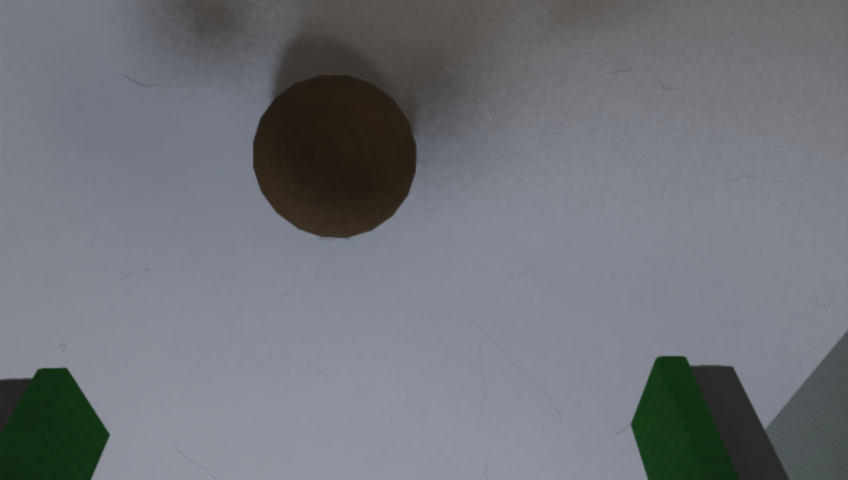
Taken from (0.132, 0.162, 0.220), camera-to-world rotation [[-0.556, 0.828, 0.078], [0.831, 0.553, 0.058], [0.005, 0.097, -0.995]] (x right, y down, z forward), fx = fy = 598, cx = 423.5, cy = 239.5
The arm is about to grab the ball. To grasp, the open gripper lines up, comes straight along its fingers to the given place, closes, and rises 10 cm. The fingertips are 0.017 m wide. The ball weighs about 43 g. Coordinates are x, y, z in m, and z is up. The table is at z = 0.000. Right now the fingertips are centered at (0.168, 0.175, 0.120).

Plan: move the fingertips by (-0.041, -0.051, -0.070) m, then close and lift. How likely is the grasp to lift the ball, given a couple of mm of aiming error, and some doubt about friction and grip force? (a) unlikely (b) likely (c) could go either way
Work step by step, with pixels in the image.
Open fingertips: (147, 93) and (487, 87)
Their height above the table: 0.050 m
Way in: clear.
The fingers overlap it by 0.007 m from their tips.
They meet a corner or a slope.
That's too steep for friction to hold.
Answer: a
